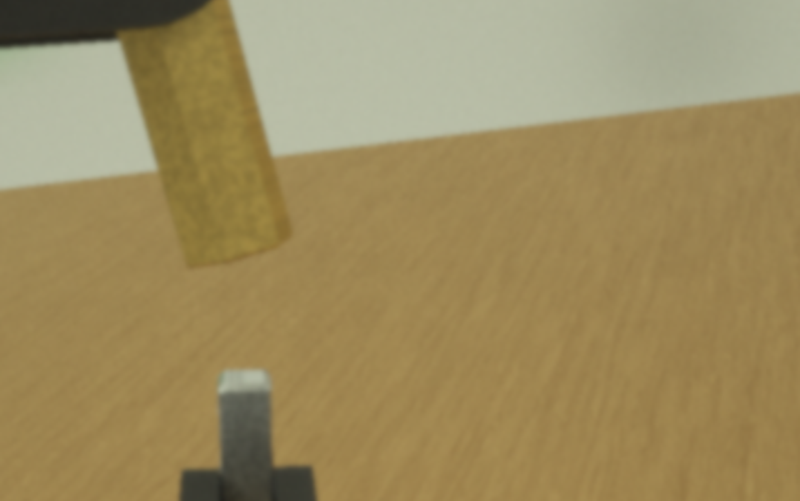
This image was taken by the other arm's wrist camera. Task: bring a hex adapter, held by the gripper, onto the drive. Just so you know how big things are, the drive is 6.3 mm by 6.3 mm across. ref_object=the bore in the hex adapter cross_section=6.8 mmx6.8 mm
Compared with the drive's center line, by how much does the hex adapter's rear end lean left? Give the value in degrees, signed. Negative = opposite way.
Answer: 14
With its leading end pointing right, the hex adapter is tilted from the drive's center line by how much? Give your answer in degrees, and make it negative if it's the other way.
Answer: 14
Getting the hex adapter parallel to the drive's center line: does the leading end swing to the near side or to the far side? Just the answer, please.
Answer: Far side
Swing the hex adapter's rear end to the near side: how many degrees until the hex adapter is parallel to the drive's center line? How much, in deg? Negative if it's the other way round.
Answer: 5
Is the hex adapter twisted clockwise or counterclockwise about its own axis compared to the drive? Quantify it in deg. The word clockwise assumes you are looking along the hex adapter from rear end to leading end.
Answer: Clockwise, 16 degrees
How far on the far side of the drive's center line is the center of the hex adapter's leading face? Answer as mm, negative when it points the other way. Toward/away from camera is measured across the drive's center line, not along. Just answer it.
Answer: -2
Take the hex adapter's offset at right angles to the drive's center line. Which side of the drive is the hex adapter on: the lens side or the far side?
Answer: the lens side
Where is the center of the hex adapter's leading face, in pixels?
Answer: [241, 252]
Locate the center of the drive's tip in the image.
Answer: [244, 376]
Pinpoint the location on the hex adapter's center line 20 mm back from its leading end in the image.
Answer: [190, 73]
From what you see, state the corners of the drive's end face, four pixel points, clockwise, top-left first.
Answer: [222, 370], [265, 368], [267, 382], [221, 384]
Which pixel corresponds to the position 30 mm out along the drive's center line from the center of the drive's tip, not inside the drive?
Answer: [236, 117]
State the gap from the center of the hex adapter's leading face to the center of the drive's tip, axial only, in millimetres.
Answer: 15 mm
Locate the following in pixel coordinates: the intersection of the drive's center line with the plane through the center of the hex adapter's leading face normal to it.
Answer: [240, 248]
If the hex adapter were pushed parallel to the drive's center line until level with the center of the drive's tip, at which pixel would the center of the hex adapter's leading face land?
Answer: [245, 382]
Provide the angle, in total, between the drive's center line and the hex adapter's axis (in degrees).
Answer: 15 degrees
